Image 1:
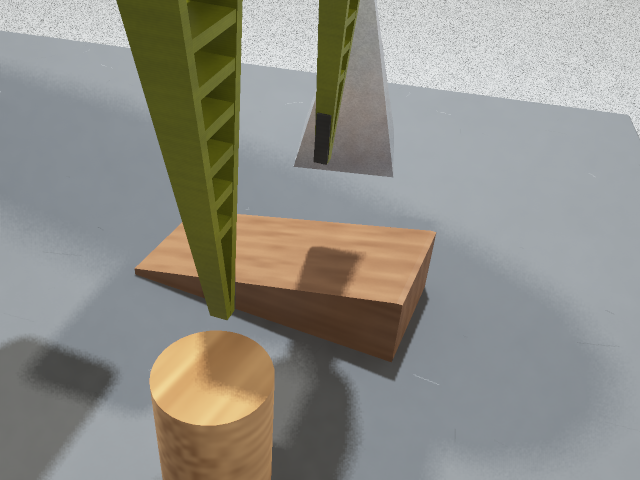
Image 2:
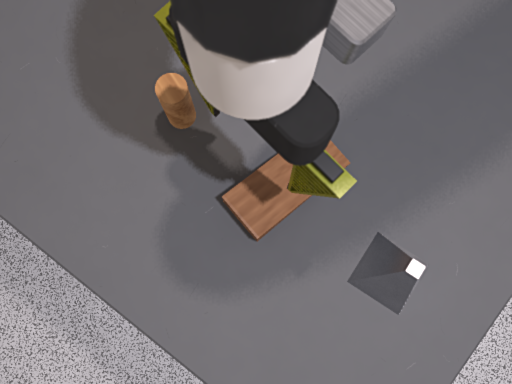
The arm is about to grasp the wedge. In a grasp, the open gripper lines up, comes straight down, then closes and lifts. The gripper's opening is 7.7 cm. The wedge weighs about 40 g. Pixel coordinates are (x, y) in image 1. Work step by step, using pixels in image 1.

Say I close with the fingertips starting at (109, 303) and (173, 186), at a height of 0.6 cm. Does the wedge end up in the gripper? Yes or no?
Way in: clear.
Between the pads: nothing. They close 0.2 cm short of it.
Answer: No
